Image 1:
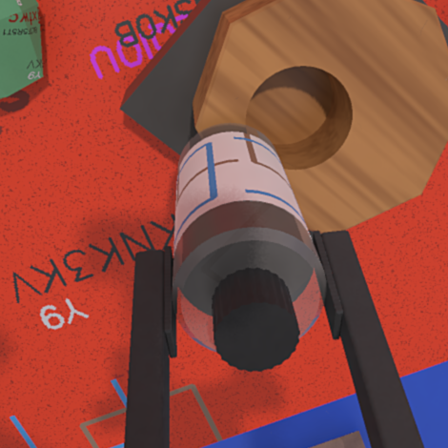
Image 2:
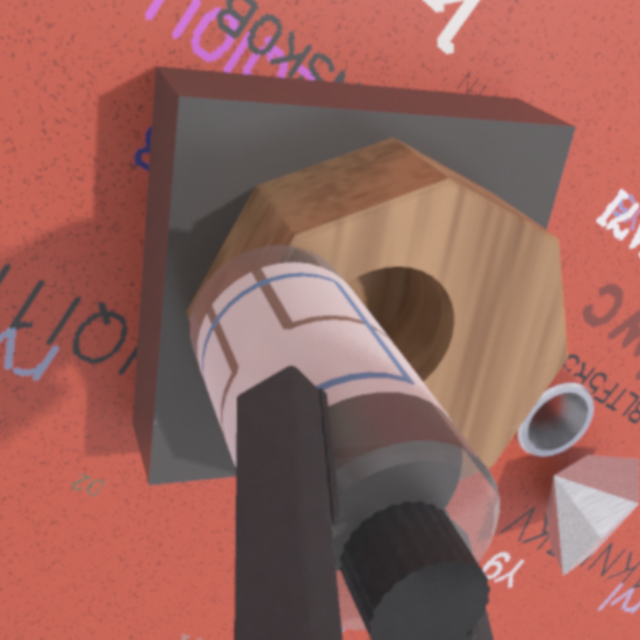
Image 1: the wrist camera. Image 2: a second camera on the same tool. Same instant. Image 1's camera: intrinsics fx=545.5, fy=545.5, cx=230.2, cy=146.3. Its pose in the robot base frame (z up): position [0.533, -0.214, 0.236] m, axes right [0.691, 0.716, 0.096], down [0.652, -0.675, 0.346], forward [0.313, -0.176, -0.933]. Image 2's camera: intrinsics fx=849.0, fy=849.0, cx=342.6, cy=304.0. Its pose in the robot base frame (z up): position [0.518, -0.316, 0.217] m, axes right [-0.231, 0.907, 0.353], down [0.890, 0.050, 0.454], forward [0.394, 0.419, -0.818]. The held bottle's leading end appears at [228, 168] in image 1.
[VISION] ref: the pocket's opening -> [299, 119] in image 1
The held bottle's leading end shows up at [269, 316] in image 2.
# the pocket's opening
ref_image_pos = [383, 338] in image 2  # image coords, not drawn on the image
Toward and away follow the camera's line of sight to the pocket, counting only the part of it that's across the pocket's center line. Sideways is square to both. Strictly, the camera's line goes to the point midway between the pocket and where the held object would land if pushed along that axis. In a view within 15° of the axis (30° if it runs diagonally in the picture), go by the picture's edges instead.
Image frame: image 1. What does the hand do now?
Shift the held bottle 29.1 mm right and 5.7 mm to the near side. Then slide it straight in.
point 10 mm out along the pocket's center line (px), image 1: [306, 128]
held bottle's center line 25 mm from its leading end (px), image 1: [234, 201]
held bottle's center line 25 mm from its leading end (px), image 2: [302, 376]
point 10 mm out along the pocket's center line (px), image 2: [400, 360]
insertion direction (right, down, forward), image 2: [-0.35, -0.45, 0.82]
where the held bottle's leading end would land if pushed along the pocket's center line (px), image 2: [268, 315]
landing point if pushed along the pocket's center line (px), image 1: [228, 168]
